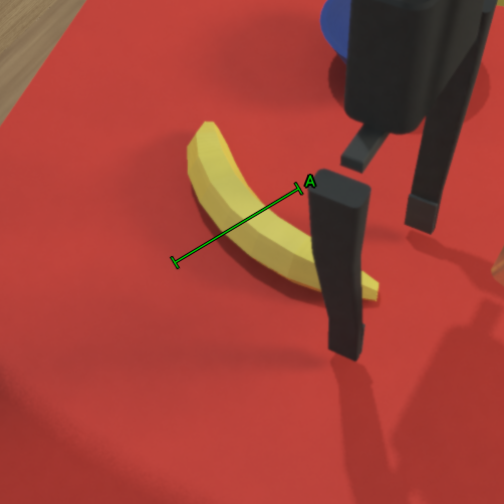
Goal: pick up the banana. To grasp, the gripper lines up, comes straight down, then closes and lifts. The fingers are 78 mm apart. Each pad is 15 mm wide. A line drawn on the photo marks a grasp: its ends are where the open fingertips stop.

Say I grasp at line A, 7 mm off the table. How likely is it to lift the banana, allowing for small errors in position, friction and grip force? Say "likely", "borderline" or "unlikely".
likely
